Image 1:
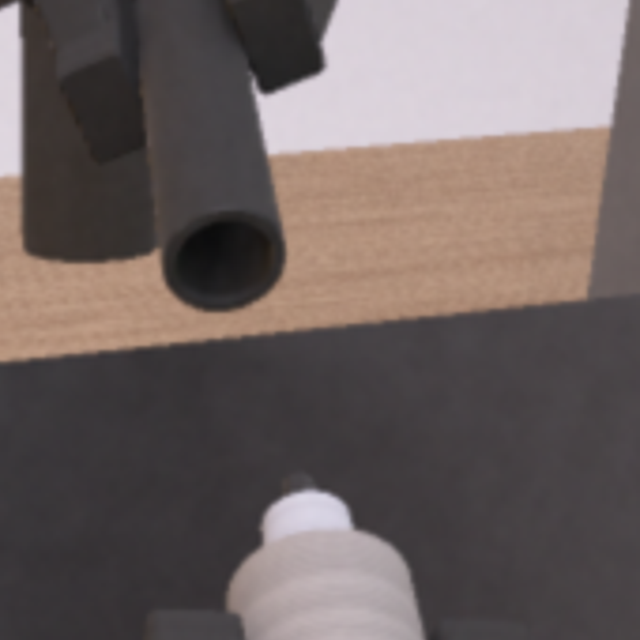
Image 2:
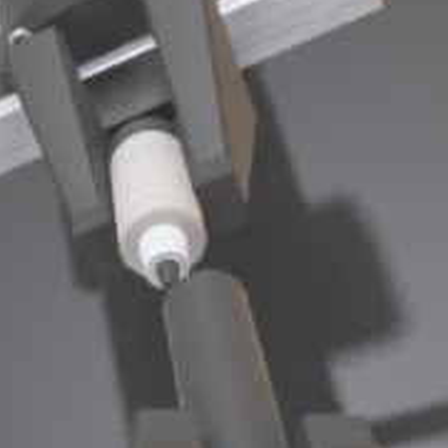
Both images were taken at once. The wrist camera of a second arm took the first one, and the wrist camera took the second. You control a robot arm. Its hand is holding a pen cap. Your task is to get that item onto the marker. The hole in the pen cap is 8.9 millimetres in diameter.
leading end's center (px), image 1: (224, 262)
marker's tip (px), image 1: (298, 483)
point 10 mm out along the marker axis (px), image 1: (285, 411)
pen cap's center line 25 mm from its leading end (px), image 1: (202, 124)
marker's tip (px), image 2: (170, 286)
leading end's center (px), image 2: (204, 303)
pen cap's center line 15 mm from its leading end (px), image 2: (218, 367)
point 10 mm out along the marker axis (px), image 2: (176, 322)
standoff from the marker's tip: 20.4 mm
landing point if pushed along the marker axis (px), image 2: (188, 230)
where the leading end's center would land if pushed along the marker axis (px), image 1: (245, 401)

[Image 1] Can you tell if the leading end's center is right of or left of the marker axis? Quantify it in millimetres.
3.2 mm left

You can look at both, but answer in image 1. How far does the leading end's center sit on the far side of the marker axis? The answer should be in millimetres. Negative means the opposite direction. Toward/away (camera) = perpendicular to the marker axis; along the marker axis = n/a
-9.9

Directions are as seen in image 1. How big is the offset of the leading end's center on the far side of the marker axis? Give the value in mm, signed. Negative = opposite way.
-9.9

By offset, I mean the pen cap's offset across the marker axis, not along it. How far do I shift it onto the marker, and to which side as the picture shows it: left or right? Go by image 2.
4.3 mm to the left

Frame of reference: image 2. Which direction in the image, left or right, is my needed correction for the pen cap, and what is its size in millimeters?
Left, 4.3 mm
